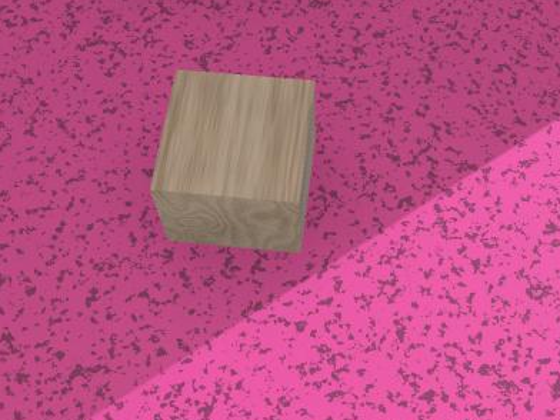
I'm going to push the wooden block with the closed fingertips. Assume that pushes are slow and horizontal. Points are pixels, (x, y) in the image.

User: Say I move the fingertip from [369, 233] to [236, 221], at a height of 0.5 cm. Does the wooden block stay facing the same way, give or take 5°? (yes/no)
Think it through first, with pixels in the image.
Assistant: In the image, it goes mostly left.
The center of mass is at [239, 162]. Projected to the push's height, it's at [242, 180].
The push's line passes below the center of mass.
Pushing left, below the center of mass, turns it clockwise.
Answer: no
